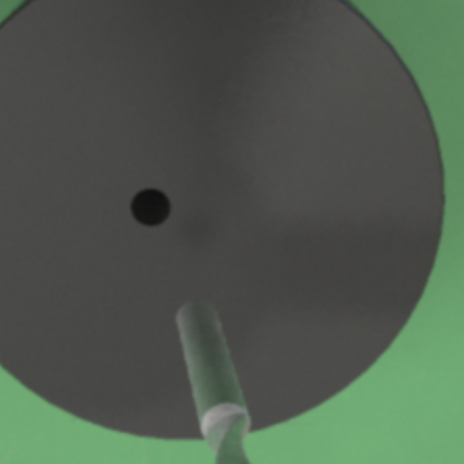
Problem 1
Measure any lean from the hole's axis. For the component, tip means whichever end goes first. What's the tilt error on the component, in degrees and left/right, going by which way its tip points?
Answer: 6° left

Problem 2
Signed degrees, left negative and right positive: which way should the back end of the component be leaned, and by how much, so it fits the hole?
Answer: -6°

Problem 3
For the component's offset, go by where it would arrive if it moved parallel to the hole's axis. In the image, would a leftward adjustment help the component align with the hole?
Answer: Yes

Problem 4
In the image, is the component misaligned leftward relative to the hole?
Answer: No

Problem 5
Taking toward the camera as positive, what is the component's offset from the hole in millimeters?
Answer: -13 mm

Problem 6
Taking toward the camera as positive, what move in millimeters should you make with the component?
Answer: 13 mm

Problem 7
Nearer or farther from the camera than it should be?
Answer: farther
